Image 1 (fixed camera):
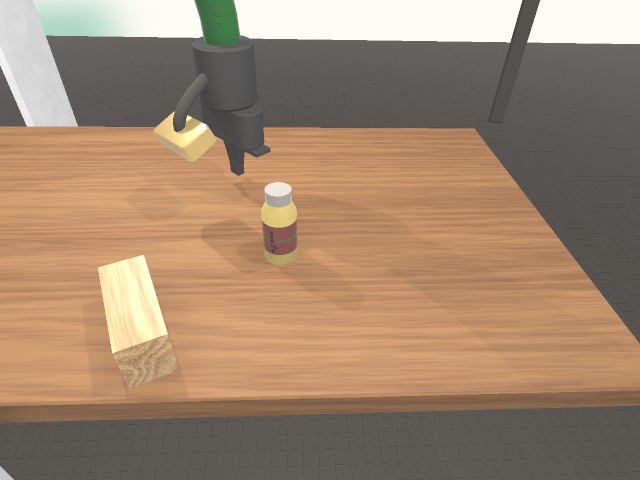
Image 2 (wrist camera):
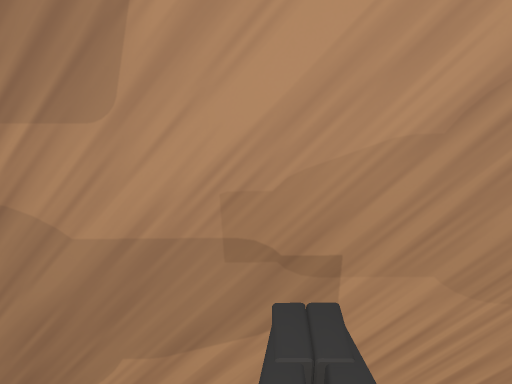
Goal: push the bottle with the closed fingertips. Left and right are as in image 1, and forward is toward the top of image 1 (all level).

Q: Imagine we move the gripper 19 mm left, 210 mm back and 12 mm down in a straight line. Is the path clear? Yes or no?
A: Yes
